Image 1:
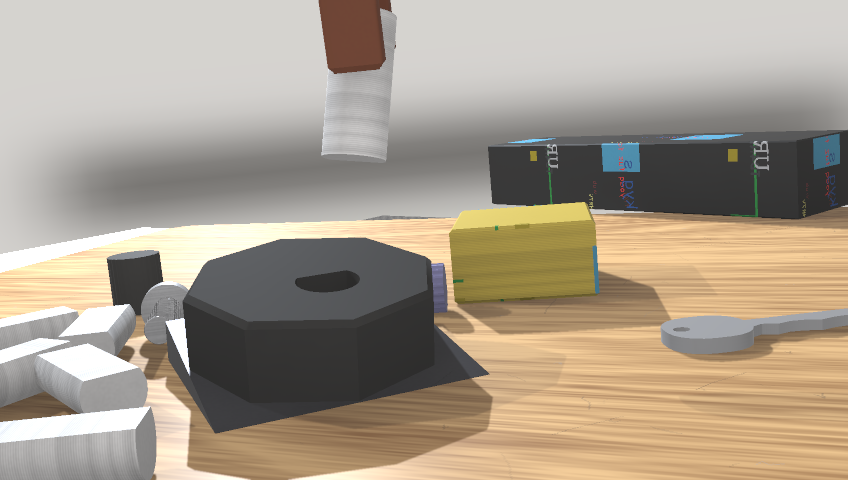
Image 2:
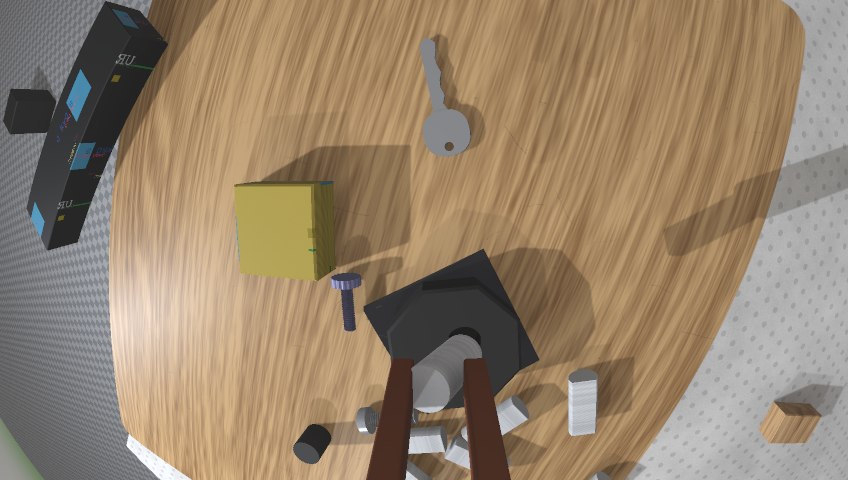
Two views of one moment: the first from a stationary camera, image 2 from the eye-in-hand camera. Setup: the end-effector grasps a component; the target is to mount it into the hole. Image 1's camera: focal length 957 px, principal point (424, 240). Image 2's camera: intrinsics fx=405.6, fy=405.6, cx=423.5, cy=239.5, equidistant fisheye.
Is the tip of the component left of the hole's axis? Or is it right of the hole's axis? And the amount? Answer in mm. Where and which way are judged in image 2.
Left, 1.6 mm

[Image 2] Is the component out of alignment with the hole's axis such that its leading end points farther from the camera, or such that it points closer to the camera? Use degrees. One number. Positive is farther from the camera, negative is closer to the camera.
8

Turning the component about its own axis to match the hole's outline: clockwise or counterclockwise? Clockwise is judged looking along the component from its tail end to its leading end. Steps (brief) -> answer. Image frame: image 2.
Across its leading end, its midline runs from (446, 352) to (477, 356)
Matched to the hole, that would run from (448, 359) to (476, 348)
So it's rolled about 28° clockwise
Answer: Counterclockwise

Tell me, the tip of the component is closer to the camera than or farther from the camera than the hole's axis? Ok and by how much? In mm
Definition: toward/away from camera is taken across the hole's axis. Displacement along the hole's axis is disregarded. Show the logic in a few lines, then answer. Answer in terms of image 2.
Image 2: leading end at (462, 354), hole at (464, 343)
Image 1: leading end at (353, 158), hole at (327, 280)
Let g be the gap along the axis, d the offset away from image 2's camera, and s the offset to the right in image 2
s ≈ -1.6 mm
In image 2 it looks 3.6 mm out along the axis: 0.37 g + 0.93 d + 0.01 s = 3.6
In image 1 it looks 26.9 mm out along the axis: 0.93 g - 0.36 s = 26.9
Solving: g = 28.3 mm, d = -7.4 mm
Answer: Closer, 7.4 mm

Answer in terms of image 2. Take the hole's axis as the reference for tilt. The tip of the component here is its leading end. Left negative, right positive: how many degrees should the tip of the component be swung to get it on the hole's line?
-21°

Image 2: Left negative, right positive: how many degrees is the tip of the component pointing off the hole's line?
21°

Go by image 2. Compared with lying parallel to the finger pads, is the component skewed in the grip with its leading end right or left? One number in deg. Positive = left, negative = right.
-21
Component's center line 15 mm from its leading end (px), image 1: (358, 92)
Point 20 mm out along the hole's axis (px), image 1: (323, 197)
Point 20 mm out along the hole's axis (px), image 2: (467, 362)
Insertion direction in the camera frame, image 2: [0.03, -0.11, 0.99]
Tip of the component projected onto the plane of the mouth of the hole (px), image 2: (457, 328)
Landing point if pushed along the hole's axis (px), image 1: (358, 276)

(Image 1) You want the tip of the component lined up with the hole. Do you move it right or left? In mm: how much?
Left, 7.2 mm

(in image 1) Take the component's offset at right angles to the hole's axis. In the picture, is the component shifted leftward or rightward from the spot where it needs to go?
It's shifted rightward.
